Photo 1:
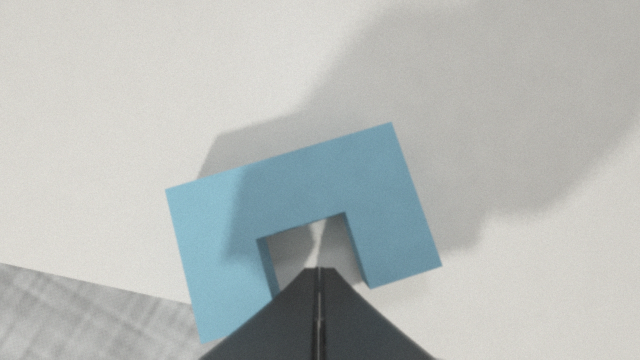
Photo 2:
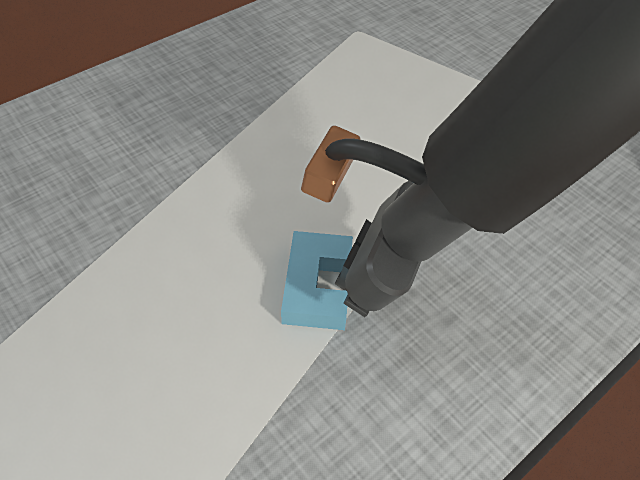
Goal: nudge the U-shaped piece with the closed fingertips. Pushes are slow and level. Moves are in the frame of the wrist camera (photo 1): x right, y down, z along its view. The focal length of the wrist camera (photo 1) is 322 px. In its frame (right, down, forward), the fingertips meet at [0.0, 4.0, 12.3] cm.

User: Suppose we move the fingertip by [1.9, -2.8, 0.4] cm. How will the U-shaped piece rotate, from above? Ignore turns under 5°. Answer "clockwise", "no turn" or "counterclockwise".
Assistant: counterclockwise

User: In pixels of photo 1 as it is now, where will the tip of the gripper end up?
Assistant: [367, 210]

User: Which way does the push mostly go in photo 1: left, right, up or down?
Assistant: up
